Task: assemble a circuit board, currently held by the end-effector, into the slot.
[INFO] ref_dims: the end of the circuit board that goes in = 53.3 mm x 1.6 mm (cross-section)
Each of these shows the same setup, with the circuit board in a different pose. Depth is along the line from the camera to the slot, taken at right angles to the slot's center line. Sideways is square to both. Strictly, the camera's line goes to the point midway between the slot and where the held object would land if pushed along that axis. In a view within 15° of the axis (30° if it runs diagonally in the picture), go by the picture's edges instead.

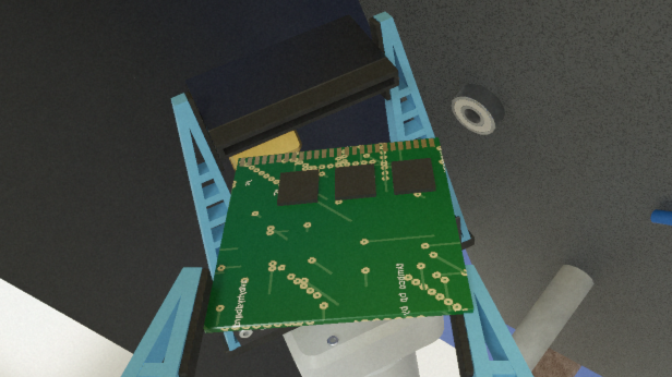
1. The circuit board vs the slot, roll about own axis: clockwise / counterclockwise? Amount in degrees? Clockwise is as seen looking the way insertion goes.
clockwise, 3°

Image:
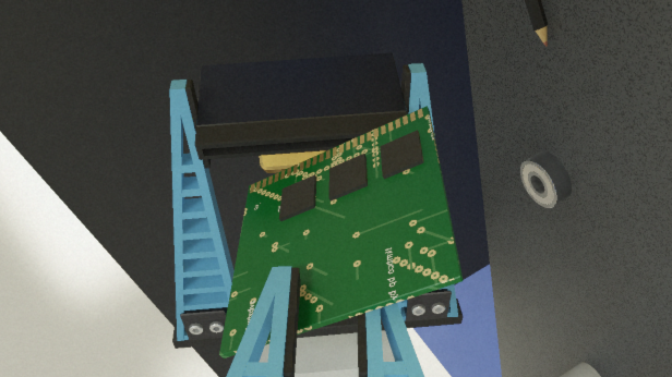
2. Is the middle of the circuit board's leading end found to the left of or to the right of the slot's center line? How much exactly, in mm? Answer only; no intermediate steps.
right, 7.7 mm
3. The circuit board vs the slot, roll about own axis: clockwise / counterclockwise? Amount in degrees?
counterclockwise, 27°
